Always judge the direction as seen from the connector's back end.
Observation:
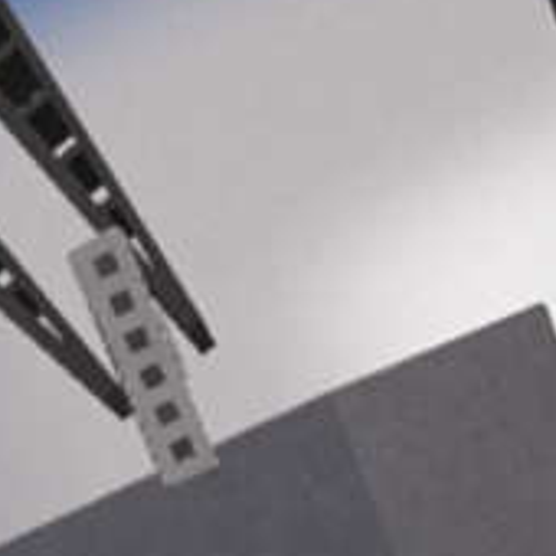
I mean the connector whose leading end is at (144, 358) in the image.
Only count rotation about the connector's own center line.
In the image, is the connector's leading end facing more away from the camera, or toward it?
toward

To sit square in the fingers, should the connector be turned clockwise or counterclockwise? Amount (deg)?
15 deg clockwise

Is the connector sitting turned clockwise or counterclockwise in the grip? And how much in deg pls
15 deg counterclockwise
